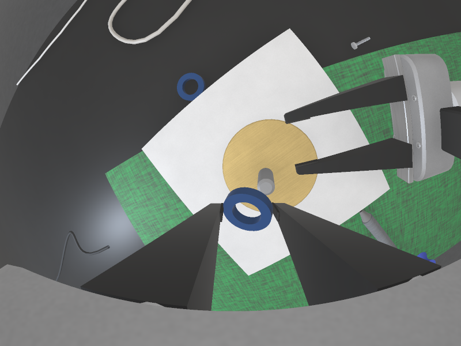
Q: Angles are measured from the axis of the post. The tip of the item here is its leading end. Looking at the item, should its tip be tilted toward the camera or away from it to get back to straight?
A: away
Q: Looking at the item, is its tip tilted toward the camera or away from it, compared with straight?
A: toward
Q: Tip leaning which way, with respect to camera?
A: Toward the camera.
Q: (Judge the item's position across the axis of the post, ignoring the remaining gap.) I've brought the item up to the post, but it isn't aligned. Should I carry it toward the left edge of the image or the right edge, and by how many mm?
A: The right edge, 9.5 mm
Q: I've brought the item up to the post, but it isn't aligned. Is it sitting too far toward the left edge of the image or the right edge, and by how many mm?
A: The left edge, 9.5 mm
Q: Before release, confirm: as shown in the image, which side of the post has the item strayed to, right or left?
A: Left
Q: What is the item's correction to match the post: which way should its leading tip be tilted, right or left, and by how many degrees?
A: Left, 10 degrees
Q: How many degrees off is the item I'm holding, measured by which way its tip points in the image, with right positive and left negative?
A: 10°
